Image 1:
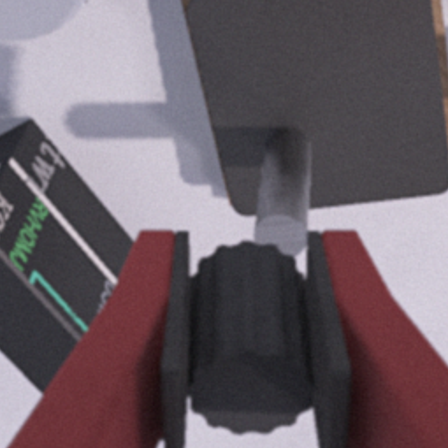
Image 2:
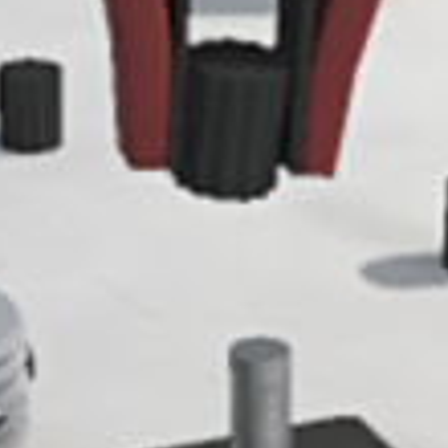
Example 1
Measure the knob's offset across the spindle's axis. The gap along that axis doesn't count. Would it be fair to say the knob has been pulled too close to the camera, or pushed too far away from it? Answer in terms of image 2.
pushed

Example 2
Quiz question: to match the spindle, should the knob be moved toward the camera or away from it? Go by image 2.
Toward it

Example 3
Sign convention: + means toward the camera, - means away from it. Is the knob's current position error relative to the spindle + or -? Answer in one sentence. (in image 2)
The error is -.

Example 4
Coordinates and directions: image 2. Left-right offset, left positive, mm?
4.9 mm

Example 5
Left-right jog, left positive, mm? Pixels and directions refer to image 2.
-4.9 mm

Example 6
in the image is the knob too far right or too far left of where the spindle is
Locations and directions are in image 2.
too far left

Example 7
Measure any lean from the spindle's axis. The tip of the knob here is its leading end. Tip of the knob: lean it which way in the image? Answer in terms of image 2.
Right

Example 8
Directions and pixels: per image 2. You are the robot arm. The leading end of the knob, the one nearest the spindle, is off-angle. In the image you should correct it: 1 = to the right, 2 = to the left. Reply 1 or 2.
1

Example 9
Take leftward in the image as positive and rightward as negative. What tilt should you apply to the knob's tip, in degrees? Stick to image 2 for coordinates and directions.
-7.2°

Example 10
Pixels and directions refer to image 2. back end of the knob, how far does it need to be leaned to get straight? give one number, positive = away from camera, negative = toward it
+6.1°
